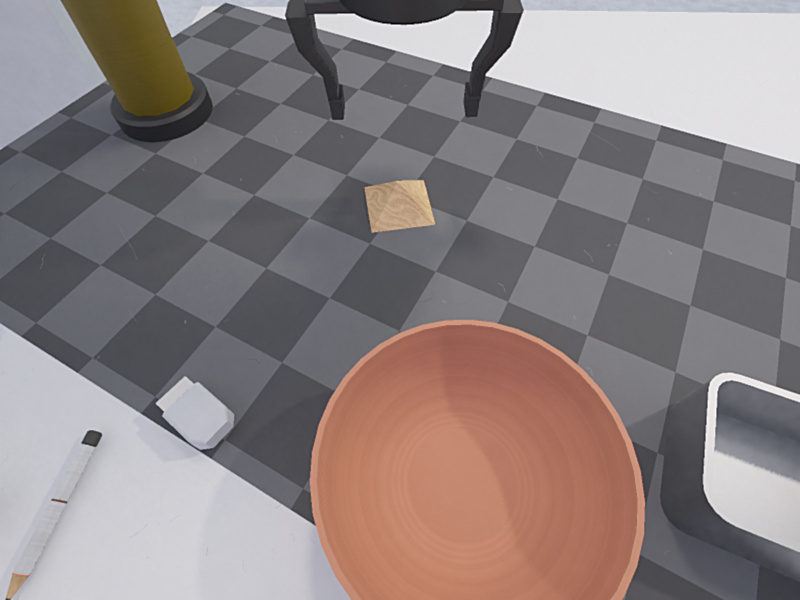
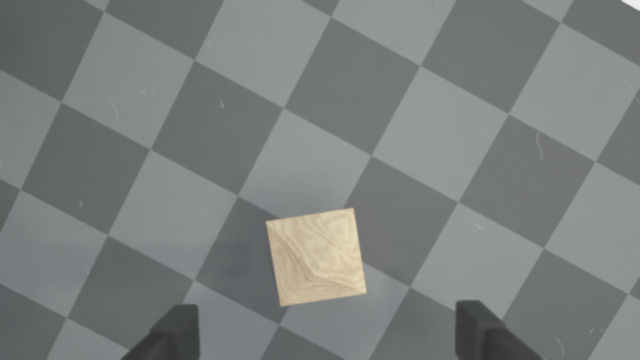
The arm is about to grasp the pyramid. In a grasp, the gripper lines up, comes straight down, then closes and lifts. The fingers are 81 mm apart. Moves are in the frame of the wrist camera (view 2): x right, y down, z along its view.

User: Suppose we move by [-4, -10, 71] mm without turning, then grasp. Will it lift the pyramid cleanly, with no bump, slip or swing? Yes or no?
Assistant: No

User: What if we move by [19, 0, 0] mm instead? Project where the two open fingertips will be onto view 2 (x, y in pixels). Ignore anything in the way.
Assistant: [258, 331] and [513, 327]
